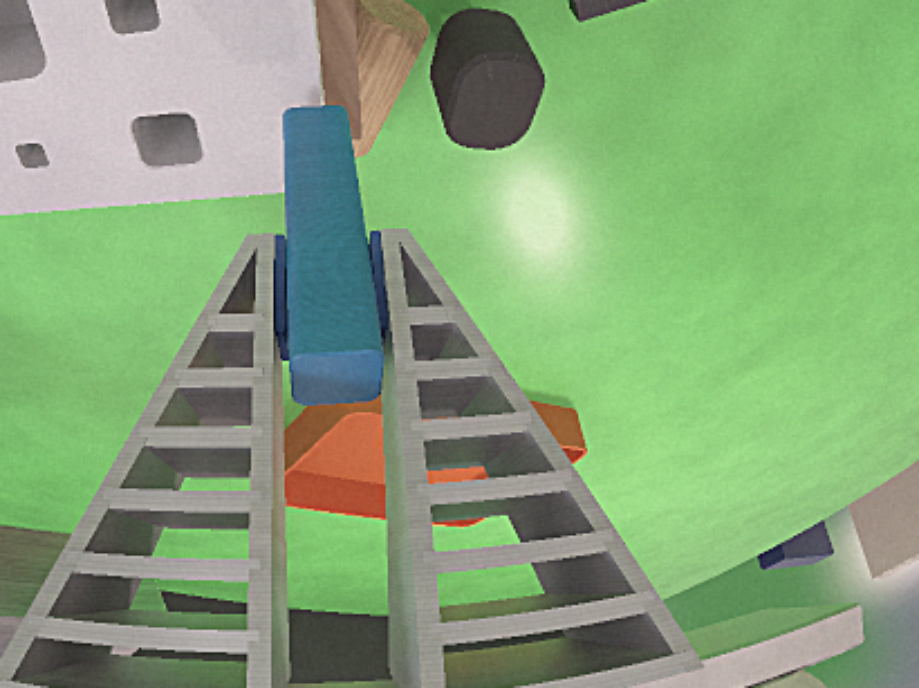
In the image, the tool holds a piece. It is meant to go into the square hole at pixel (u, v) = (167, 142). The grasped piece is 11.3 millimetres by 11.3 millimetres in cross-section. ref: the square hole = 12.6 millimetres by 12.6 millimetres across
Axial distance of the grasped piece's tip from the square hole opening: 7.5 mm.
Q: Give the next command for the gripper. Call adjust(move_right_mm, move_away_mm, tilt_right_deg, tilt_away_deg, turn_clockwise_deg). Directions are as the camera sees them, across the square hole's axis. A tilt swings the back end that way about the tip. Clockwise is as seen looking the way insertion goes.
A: adjust(-27.1, 11.4, -1, 2, -3)
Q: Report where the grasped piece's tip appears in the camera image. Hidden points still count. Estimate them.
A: (315, 132)
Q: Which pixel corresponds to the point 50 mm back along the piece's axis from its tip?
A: (336, 370)
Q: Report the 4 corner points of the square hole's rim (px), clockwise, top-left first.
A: (128, 119), (192, 112), (204, 164), (143, 169)
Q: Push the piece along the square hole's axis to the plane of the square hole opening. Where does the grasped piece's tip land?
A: (314, 107)
